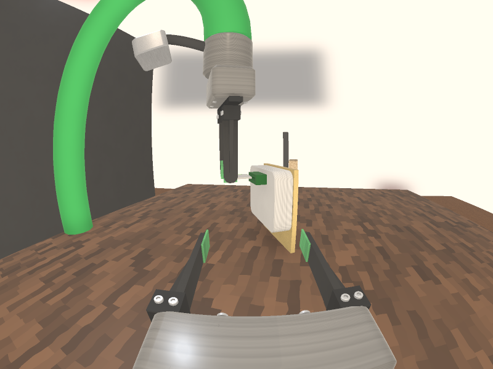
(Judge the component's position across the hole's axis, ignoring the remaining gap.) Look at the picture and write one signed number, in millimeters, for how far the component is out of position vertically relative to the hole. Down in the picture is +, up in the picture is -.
-2.9 mm
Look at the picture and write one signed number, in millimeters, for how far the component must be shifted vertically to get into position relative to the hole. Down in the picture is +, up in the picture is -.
+2.9 mm
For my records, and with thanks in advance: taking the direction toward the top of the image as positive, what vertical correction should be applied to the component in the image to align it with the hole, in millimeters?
-2.9 mm
